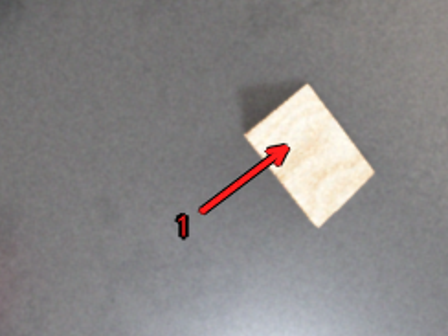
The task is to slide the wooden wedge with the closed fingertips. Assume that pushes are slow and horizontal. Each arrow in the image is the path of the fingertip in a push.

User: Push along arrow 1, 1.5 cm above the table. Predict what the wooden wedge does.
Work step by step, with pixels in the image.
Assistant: The push goes from [202, 210] to [285, 148].
In the image, it goes mostly right.
The center of mass is at [302, 160].
The push's line passes above the center of mass.
Pushing right, above the center of mass, turns it clockwise.
Answer: It slides, and turns clockwise by about 30° (seen from above).
